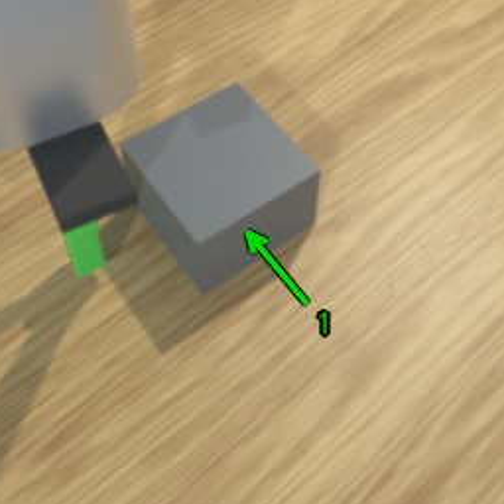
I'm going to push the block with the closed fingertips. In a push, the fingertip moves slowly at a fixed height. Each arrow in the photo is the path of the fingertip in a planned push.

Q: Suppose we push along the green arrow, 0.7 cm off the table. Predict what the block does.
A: It slides along with almost no turn.
